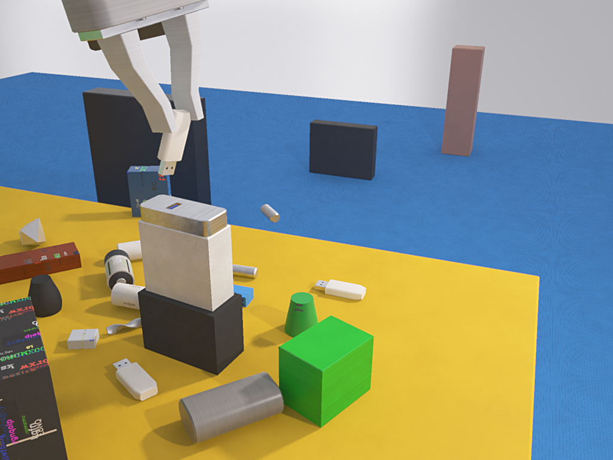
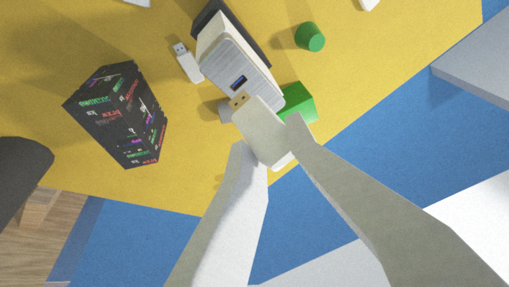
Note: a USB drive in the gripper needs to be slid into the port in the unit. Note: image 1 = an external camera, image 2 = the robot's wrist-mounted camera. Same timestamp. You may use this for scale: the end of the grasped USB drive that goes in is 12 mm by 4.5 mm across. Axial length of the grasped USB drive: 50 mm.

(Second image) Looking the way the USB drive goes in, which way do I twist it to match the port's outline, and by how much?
Counterclockwise, 7°
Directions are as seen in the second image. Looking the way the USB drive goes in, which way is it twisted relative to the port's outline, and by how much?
Clockwise, 7°
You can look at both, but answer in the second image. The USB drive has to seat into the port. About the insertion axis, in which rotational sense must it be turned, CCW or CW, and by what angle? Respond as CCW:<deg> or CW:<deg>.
CCW:7
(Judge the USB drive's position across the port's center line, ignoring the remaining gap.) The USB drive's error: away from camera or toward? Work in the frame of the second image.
Toward the camera.
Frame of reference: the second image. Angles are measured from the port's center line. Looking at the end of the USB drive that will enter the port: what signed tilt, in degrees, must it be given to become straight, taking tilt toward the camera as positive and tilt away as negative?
-7°
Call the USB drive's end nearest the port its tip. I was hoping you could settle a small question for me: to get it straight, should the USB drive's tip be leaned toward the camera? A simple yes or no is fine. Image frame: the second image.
No
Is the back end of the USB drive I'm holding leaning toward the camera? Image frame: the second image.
No.
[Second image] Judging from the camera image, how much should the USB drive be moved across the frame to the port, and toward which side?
2.8 mm toward the right
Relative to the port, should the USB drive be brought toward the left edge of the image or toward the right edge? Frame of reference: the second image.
It should be brought toward the right edge.
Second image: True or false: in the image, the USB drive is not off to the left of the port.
False
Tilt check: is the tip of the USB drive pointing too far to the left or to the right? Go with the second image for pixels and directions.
left
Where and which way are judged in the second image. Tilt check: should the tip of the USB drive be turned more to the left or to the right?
right
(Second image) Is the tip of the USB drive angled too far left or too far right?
Too far left
